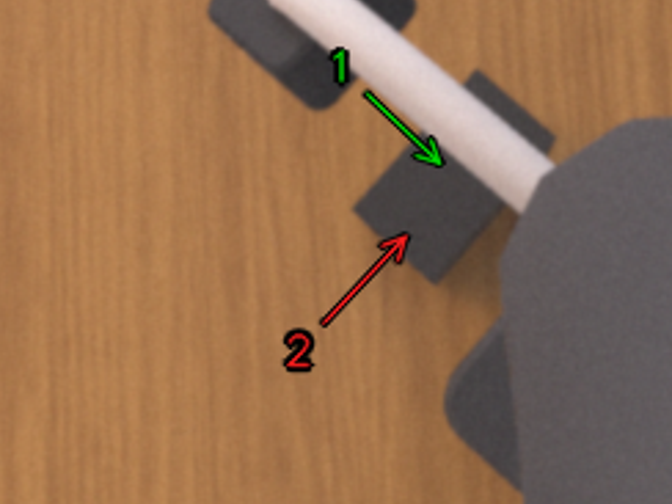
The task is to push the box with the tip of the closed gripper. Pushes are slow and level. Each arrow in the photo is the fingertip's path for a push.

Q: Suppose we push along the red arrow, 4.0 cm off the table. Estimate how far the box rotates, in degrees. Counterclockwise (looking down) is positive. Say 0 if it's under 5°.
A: 0
